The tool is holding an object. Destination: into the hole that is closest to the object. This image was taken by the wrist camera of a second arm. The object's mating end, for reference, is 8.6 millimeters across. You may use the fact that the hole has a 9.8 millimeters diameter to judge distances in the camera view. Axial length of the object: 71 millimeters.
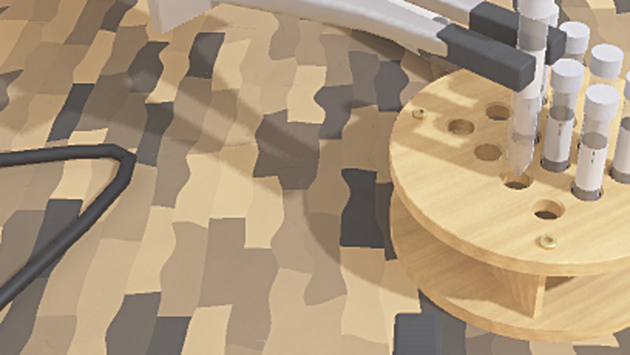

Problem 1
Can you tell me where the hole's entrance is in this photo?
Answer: (516,178)

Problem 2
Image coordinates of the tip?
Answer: (517,174)

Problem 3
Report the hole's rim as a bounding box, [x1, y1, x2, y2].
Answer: [502, 168, 530, 187]

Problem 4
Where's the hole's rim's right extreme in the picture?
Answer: (530,179)

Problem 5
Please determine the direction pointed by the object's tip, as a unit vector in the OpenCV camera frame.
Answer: [-0.02, 0.81, 0.58]

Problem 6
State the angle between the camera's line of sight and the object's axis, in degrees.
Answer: 49 deg

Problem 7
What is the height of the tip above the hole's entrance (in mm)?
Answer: 1.4 mm

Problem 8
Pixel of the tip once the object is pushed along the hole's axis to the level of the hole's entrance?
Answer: (517,177)

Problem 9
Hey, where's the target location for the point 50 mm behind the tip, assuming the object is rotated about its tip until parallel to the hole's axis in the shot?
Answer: (530,51)
